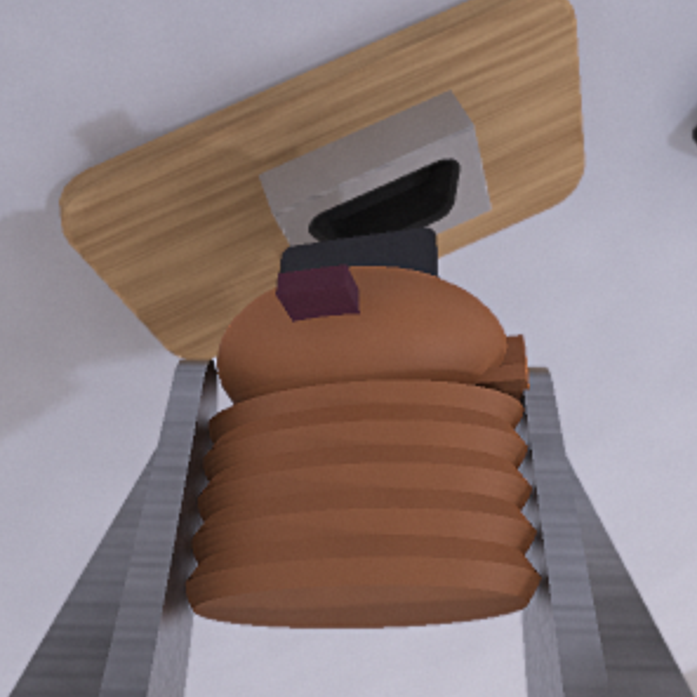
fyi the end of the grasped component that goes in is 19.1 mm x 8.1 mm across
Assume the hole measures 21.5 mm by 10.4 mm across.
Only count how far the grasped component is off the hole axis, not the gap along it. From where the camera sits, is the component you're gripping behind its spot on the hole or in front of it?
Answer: In front
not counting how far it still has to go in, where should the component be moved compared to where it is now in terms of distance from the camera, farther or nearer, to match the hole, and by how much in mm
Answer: farther, 10.3 mm
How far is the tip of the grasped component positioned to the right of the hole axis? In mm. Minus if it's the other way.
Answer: -5.4
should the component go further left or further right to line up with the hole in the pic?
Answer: further right
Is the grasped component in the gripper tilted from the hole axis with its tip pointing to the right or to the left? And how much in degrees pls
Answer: 21° right
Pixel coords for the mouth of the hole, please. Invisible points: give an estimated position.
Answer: (390, 213)
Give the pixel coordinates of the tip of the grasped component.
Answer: (364, 255)
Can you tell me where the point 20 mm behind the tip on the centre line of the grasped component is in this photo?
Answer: (360, 407)
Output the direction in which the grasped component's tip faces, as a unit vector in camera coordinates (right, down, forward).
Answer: [0.02, -0.81, 0.59]
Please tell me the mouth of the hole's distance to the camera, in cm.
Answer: 11.4 cm
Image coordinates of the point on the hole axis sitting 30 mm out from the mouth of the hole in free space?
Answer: (475, 384)
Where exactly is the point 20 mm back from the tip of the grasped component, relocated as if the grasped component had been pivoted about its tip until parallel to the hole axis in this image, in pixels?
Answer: (424, 388)
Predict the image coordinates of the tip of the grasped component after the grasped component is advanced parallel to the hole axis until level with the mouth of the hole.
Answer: (332, 184)
